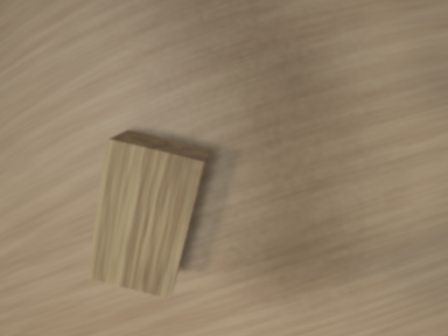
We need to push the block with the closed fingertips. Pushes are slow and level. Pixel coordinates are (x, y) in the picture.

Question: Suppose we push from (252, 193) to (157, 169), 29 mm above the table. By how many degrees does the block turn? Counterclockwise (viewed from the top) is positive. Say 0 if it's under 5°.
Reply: 28

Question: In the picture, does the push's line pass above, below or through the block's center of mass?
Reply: Above it

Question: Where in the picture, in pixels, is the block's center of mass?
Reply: (147, 212)
